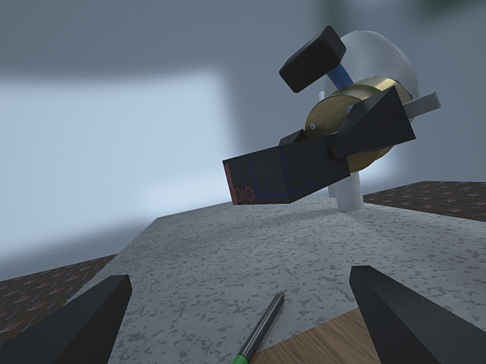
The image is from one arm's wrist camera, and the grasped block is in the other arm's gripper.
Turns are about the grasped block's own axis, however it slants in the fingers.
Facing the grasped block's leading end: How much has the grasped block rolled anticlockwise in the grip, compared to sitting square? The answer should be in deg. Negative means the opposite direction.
-7.3
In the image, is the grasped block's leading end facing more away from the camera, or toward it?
toward
